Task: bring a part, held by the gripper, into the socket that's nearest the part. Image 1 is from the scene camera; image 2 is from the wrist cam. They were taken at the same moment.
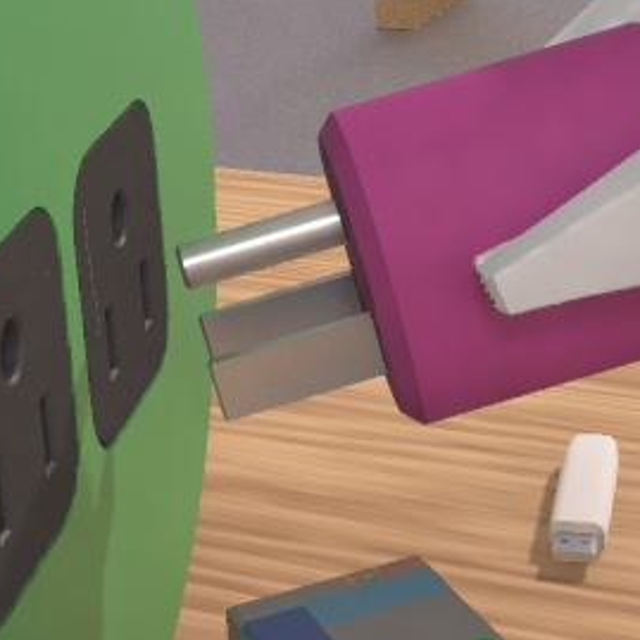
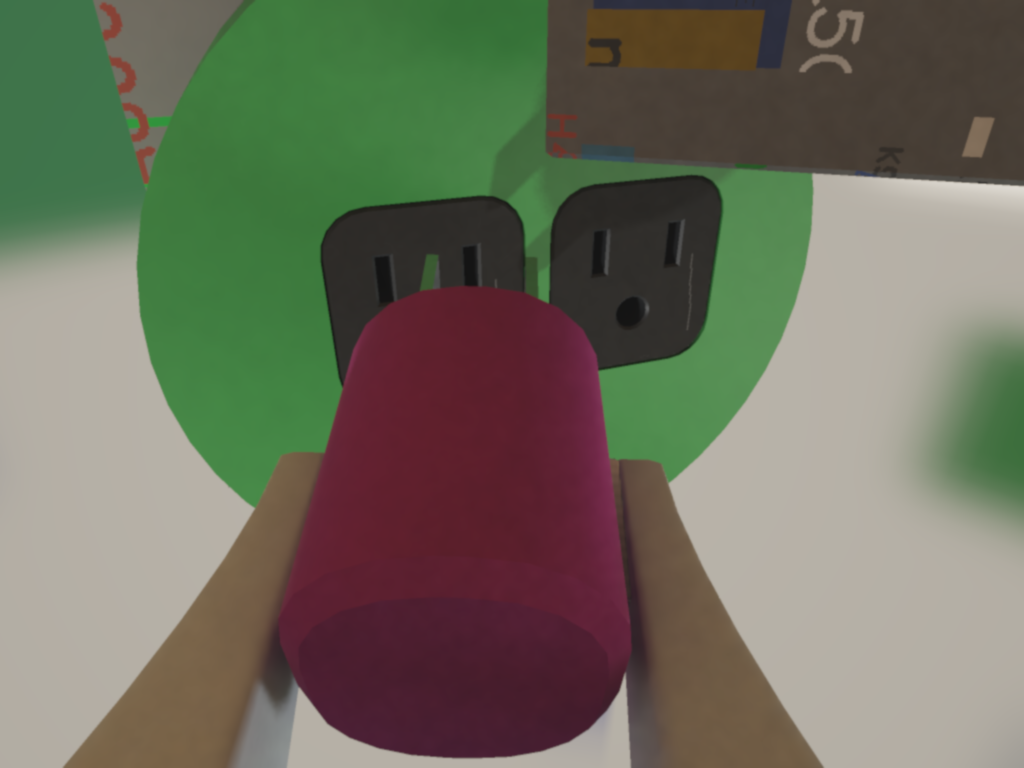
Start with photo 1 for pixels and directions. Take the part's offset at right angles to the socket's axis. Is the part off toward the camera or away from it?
toward
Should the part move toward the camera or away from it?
away
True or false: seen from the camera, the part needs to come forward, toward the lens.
False
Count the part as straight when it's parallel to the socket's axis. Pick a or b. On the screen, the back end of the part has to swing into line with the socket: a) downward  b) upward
a
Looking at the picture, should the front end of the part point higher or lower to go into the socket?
higher
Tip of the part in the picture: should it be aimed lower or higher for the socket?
higher
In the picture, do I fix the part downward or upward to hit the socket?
Fix it upward in the picture.
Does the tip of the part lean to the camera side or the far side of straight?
It leans to the camera side, by 13°.
